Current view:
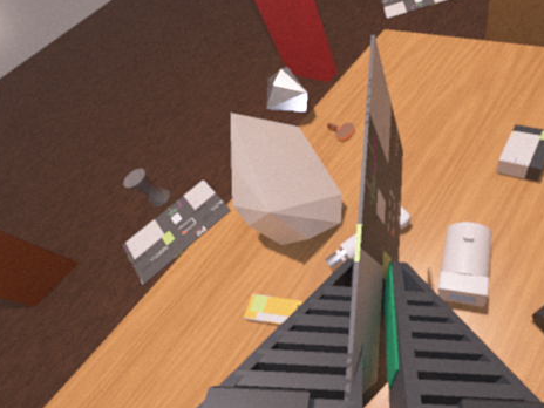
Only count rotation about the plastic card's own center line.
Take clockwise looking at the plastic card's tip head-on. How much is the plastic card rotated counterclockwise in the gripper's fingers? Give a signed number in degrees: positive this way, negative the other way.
-18

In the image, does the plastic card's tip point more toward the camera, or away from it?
Away

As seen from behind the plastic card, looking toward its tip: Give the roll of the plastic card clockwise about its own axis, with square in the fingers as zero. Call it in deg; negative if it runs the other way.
-18
